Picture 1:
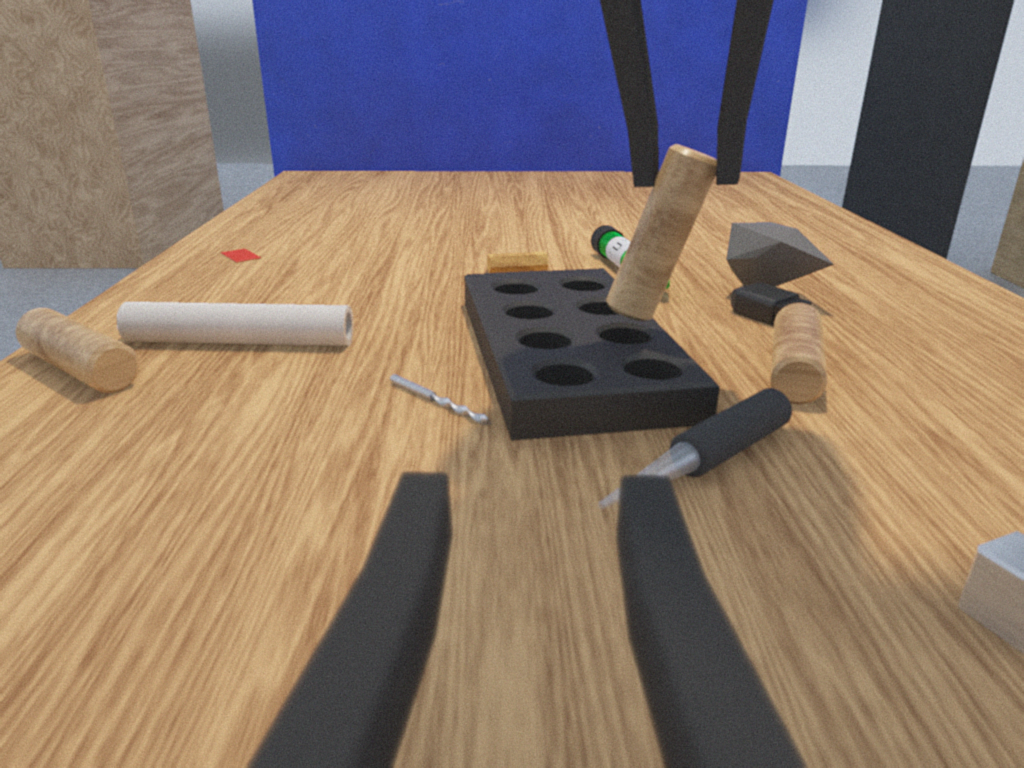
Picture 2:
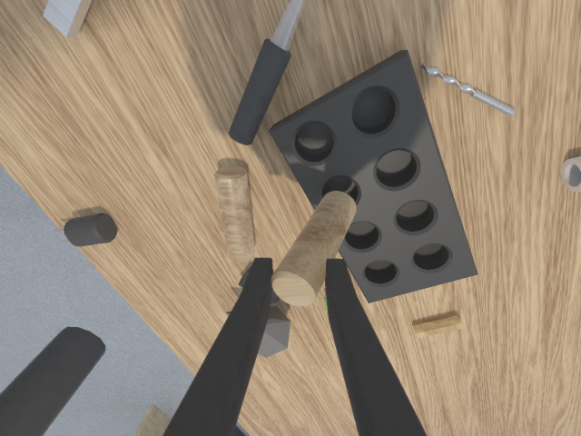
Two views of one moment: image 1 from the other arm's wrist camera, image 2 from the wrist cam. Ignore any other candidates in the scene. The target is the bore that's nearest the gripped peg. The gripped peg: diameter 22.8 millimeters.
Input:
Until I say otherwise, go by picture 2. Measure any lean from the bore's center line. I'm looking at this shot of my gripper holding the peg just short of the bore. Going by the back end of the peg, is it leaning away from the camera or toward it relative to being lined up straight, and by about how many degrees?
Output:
Away from the camera, 5°

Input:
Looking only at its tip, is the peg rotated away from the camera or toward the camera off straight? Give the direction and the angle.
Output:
Toward the camera, 5°

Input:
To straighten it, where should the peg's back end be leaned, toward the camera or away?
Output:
It should be leaned toward the camera.

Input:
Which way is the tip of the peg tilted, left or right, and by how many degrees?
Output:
Right, 18 degrees

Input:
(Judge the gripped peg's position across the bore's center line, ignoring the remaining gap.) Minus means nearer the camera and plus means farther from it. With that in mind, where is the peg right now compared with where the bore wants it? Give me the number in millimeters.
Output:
+2.5 mm

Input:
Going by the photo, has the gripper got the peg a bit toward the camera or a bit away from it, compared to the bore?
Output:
A bit away from the camera, 2.5 mm.
